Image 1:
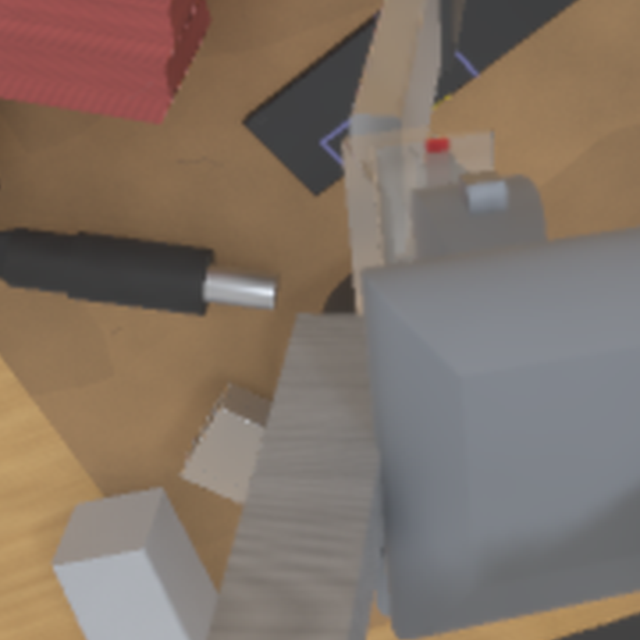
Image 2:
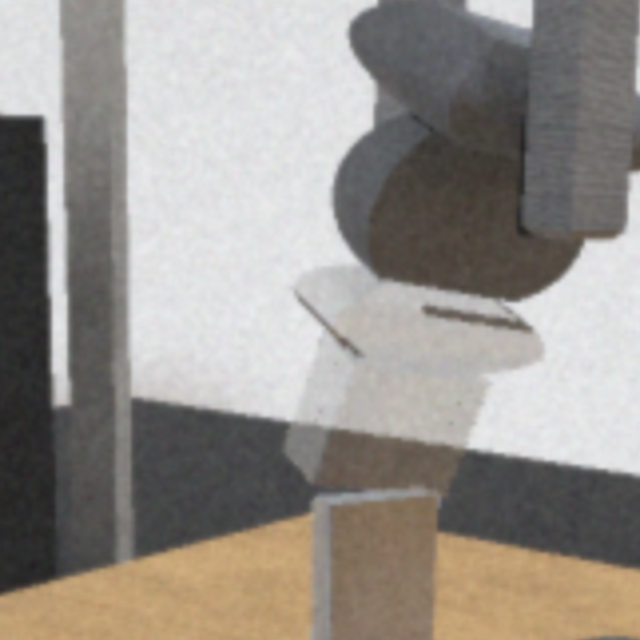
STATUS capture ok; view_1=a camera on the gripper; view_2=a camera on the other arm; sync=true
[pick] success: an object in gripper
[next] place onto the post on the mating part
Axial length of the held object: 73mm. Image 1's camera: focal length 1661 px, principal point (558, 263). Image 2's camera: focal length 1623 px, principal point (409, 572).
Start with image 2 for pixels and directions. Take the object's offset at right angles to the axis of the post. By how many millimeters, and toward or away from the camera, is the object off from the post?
3.8 mm toward the camera.
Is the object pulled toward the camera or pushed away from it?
pulled
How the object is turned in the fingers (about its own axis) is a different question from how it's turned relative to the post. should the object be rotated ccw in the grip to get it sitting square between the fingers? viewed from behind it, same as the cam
no
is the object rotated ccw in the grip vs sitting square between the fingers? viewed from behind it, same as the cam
yes
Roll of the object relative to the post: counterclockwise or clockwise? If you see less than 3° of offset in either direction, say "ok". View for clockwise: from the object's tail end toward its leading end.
ok
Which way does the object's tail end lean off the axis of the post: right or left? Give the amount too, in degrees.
right, 18°
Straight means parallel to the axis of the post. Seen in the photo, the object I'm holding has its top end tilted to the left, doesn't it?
No
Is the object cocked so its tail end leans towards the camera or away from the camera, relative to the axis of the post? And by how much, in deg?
towards, 12°
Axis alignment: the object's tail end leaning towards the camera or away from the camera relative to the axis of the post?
towards
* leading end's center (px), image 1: (393, 225)
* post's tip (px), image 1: (378, 185)
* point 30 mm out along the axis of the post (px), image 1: (351, 304)
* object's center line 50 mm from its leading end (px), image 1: (495, 373)
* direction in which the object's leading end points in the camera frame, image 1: [-0.31, -0.34, 0.89]
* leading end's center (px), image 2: (364, 473)
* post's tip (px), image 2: (376, 495)
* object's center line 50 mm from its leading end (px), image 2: (472, 185)
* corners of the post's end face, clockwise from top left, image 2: (310, 496), (420, 486), (441, 494), (329, 504)
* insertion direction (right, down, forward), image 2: [-0.03, 0.97, 0.26]
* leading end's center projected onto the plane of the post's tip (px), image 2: (364, 500)
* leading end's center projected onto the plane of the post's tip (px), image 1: (396, 209)
